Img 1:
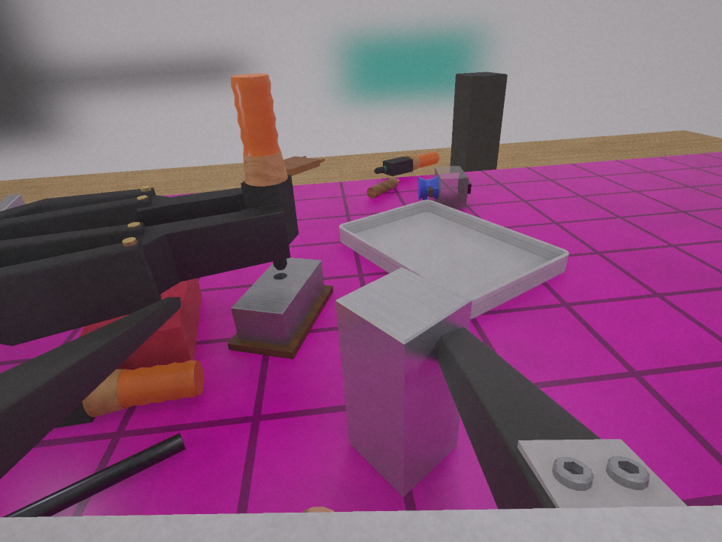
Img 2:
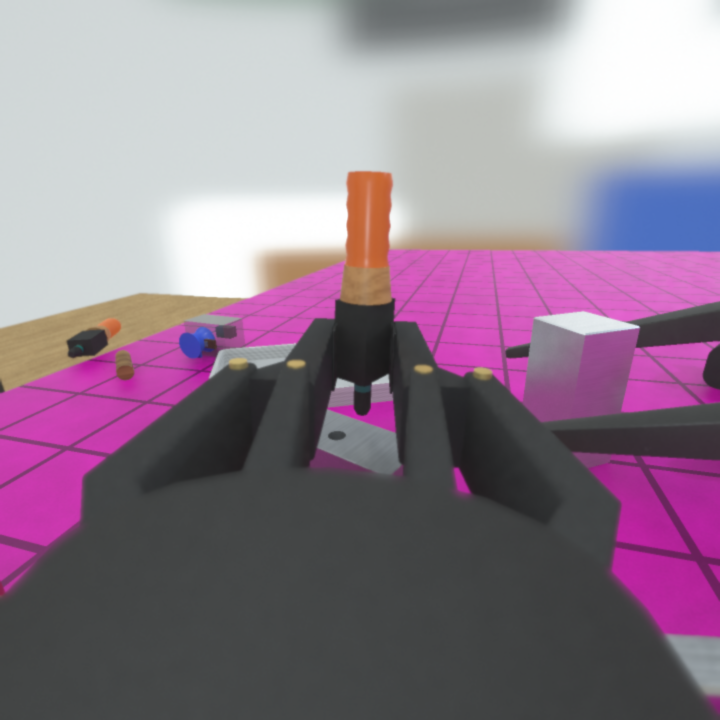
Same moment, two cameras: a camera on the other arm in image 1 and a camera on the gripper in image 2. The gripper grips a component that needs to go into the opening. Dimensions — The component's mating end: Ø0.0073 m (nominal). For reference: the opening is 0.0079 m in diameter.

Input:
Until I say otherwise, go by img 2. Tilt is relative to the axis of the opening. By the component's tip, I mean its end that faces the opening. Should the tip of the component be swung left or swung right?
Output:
It should be swung right.
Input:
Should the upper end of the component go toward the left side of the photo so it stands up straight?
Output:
Yes
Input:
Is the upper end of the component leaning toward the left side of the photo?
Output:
No
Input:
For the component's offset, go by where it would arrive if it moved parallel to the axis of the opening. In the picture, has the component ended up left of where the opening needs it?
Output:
No
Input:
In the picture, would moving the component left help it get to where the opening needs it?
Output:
Yes
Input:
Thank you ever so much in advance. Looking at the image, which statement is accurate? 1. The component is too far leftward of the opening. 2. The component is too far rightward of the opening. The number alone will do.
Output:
2
